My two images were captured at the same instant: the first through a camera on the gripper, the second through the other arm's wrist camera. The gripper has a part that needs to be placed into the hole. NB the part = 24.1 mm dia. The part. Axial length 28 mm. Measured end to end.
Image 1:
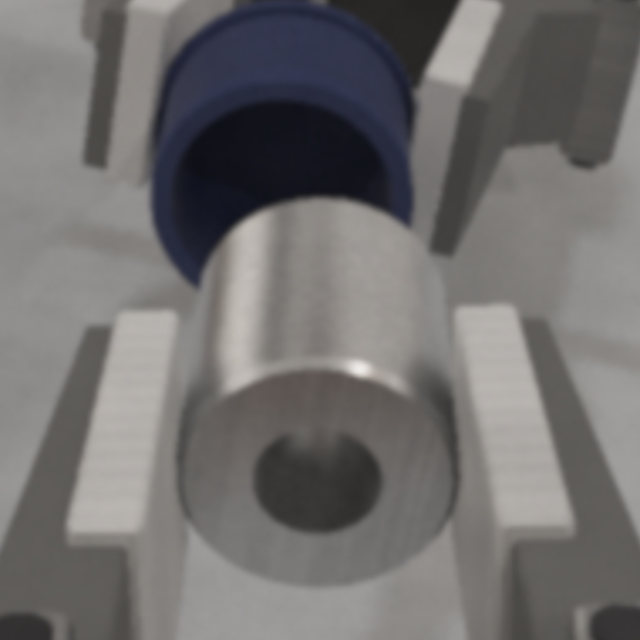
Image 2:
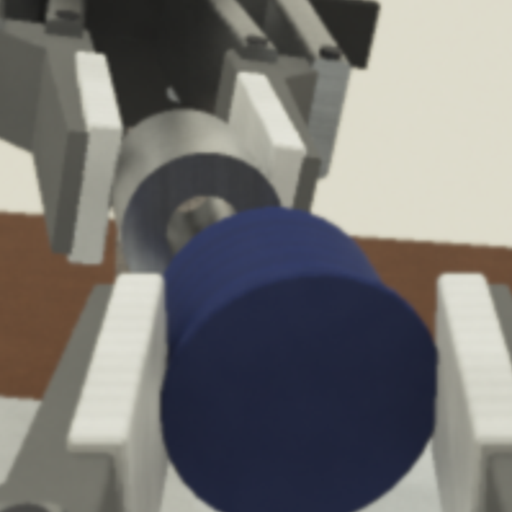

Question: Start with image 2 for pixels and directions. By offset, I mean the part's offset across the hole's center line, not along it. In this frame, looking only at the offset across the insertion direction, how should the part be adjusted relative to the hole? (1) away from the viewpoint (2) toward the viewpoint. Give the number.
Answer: 1

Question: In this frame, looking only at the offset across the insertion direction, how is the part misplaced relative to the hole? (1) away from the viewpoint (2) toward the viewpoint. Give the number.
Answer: 2

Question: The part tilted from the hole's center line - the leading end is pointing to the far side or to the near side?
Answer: Near side

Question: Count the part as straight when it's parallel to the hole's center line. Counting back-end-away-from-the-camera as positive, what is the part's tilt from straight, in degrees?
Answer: 4 degrees
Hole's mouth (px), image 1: (281,203)
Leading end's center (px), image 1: (321,307)
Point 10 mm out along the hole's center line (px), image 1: (279,242)
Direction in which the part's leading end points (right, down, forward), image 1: [0.02, -0.46, 0.89]
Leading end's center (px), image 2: (204,232)
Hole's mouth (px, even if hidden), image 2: (266,313)
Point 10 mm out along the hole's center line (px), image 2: (252,282)
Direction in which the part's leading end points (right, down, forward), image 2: [0.21, 0.28, -0.94]
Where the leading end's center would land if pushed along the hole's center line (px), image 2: (232,308)
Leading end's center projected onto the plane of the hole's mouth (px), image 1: (322,199)

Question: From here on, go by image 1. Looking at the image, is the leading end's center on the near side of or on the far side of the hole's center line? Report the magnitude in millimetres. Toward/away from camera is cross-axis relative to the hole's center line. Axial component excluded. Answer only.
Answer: 0.6 mm to the near side
